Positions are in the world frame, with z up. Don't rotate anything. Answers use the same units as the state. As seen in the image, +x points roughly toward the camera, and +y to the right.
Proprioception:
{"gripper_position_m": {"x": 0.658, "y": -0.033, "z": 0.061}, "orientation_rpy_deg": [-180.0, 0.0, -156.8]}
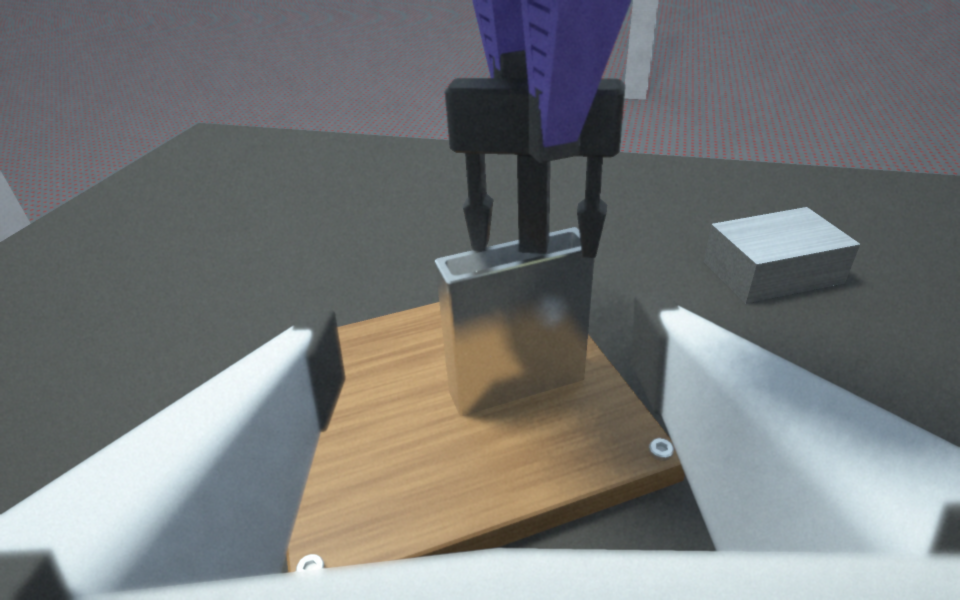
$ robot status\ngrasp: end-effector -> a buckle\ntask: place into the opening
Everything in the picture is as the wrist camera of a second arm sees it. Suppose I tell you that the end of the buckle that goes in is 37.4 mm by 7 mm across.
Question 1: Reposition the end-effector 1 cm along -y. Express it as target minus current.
{"x": 0.000, "y": -0.010, "z": 0.000}
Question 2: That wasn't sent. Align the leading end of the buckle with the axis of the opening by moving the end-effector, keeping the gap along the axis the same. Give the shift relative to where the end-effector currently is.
{"x": 0.002, "y": -0.005, "z": 0.000}
